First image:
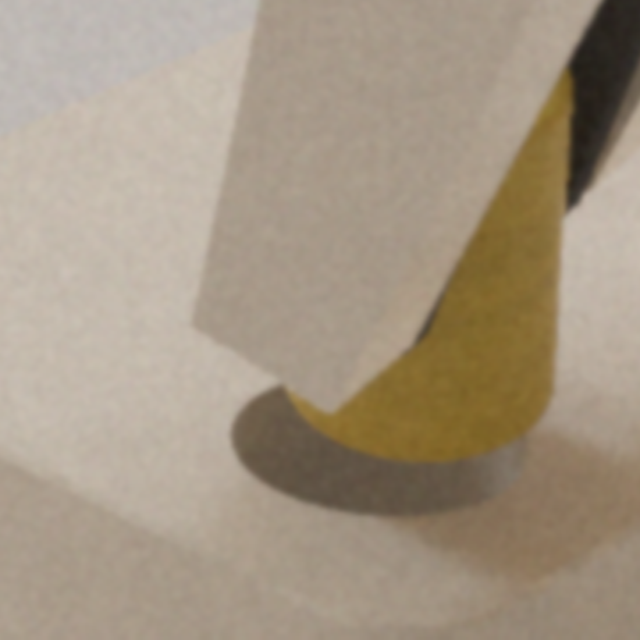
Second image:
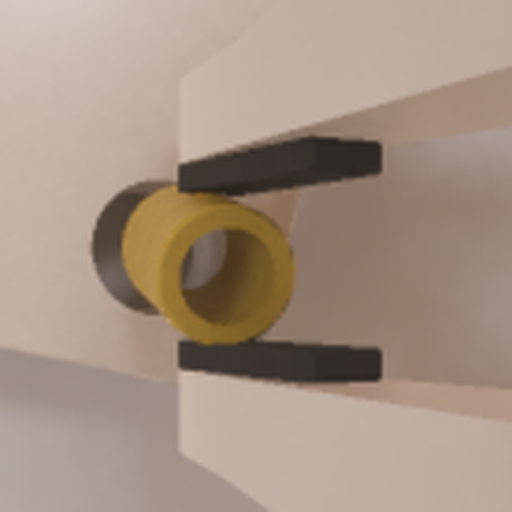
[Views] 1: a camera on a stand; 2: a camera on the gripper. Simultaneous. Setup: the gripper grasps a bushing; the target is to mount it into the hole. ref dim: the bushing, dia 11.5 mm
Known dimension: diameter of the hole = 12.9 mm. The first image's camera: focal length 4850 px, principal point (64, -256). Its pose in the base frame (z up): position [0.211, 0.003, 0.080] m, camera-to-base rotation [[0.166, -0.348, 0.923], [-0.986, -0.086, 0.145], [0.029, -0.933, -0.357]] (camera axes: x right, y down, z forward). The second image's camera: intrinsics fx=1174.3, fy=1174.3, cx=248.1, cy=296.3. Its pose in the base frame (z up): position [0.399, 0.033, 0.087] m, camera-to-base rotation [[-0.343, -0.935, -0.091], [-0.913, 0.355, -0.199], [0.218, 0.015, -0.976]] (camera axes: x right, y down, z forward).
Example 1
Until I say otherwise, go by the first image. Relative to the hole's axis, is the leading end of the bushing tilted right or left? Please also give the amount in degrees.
1 degree right
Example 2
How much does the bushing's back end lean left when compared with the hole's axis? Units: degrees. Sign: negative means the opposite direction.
1
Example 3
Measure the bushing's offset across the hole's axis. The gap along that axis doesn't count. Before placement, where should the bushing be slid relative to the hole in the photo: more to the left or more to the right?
It should be slid more to the left.
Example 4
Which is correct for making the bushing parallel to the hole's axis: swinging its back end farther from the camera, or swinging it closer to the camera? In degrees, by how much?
11 degrees farther
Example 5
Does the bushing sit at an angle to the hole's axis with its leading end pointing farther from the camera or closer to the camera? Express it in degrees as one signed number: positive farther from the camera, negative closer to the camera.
11
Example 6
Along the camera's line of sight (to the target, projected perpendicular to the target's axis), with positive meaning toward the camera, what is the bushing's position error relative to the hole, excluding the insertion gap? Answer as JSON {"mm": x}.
{"mm": 1}
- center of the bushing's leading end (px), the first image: (419, 374)
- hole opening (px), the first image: (379, 441)
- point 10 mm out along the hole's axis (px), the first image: (391, 232)
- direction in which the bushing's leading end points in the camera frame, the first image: [0.01, 0.85, 0.52]
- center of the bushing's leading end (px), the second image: (184, 247)
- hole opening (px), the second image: (160, 247)
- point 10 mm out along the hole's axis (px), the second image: (176, 244)
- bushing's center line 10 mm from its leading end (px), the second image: (211, 265)
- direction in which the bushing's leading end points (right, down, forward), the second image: [-0.27, -0.19, 0.94]
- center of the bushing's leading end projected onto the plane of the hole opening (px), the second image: (178, 248)
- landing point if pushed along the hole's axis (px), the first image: (415, 453)
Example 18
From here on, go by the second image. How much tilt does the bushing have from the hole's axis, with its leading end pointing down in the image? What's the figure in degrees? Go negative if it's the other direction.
-10
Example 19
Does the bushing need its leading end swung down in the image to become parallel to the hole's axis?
yes
